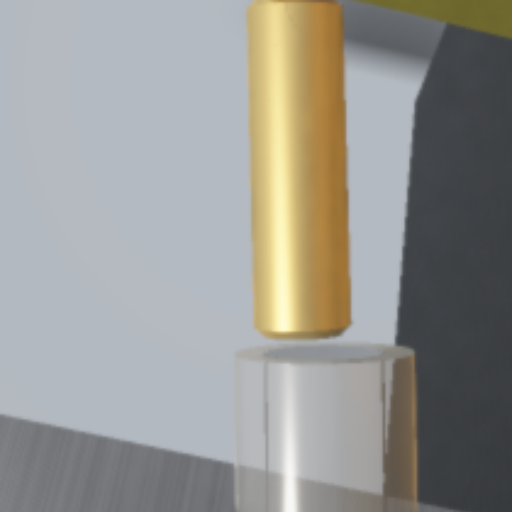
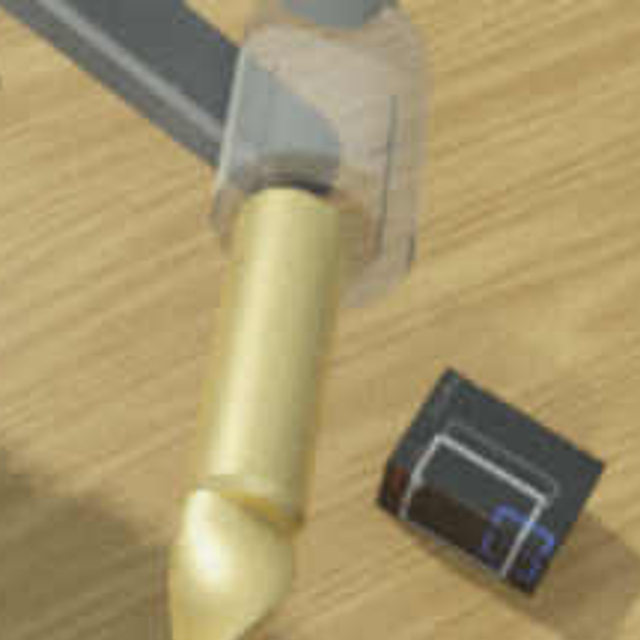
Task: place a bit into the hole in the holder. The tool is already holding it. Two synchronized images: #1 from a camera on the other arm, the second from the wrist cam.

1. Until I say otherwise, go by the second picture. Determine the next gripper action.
Shift the bit 1.9 mm to the right and 2.5 mm away from the viewer. Then slide it straight in.

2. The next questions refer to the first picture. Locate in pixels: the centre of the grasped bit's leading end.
(303, 335)

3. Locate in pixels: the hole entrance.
(324, 352)

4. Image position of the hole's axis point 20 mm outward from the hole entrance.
(321, 171)

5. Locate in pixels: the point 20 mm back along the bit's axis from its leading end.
(298, 152)

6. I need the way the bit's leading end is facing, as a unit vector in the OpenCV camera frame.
[0.03, 1.00, -0.06]

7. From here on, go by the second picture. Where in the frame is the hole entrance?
(314, 235)

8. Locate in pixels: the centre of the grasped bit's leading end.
(295, 227)

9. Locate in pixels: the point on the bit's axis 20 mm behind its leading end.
(268, 378)

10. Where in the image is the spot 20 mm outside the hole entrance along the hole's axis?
(293, 387)

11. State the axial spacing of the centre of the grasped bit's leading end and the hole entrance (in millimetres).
2.2

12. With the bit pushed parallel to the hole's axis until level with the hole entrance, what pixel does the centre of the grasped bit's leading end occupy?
(297, 211)

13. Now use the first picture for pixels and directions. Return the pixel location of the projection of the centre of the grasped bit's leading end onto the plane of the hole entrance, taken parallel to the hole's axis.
(303, 355)
